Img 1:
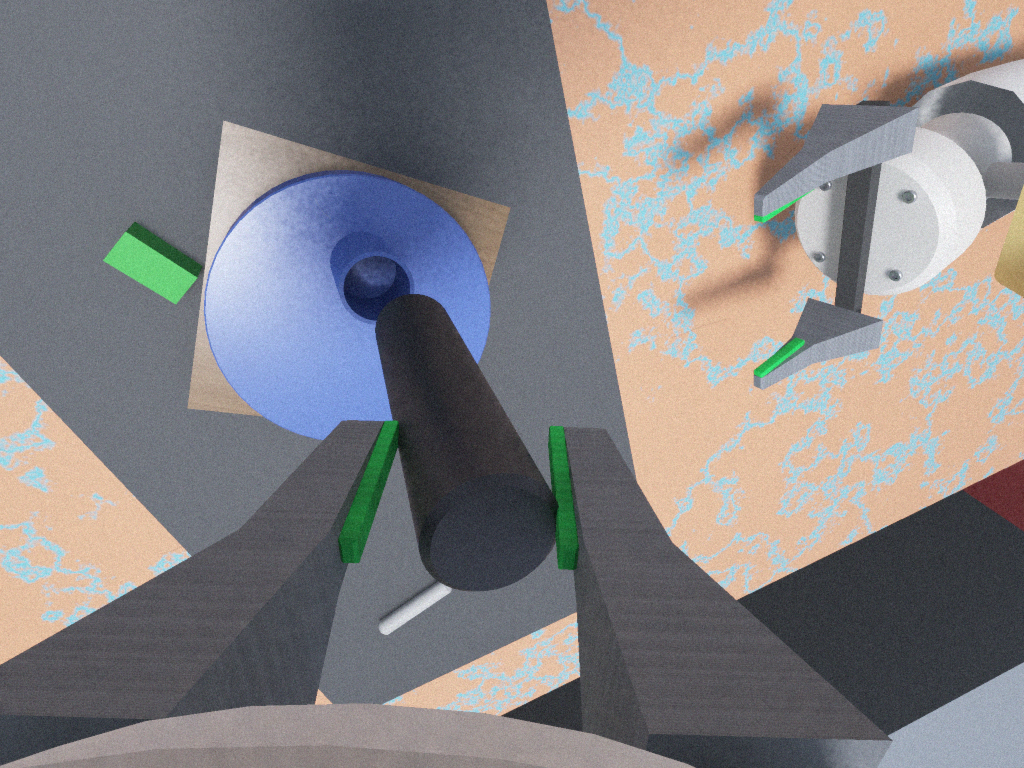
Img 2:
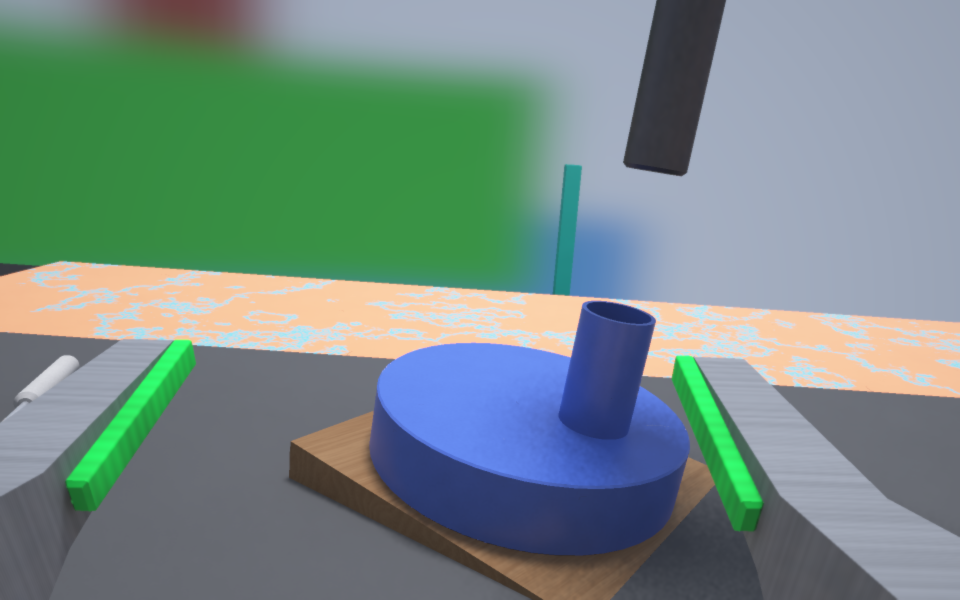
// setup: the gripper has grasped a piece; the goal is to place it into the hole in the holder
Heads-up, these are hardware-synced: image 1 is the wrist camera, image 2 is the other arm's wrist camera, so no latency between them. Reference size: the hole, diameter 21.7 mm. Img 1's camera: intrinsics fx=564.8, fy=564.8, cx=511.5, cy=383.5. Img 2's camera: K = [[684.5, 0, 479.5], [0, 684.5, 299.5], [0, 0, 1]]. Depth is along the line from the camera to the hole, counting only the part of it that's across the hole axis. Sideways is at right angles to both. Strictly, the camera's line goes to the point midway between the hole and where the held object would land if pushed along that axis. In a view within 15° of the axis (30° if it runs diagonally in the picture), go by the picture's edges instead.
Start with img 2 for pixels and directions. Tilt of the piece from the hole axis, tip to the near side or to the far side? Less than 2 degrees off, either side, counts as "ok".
near side
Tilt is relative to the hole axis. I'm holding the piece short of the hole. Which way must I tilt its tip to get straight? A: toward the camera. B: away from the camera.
B
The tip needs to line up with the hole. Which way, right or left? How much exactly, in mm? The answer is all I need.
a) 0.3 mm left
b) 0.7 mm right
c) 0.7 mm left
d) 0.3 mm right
c
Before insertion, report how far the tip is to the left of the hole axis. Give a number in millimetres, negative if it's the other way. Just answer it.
-0.7
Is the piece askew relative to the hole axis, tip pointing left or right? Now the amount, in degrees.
right, 1 degree
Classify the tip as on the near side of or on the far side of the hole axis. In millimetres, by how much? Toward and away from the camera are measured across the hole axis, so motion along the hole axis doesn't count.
near side, 2.8 mm
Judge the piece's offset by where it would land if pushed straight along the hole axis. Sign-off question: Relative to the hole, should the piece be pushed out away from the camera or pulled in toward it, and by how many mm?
Out away from the camera, 2.8 mm
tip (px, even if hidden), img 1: (413, 328)
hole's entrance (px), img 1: (377, 289)
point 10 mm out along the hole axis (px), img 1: (381, 296)
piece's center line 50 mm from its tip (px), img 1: (447, 419)
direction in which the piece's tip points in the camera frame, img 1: [-0.28, -0.42, 0.87]
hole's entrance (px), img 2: (618, 312)
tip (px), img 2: (653, 171)
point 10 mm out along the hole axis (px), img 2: (625, 283)
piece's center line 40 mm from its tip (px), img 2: (683, 36)
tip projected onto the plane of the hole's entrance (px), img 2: (620, 315)
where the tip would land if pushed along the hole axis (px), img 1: (385, 285)
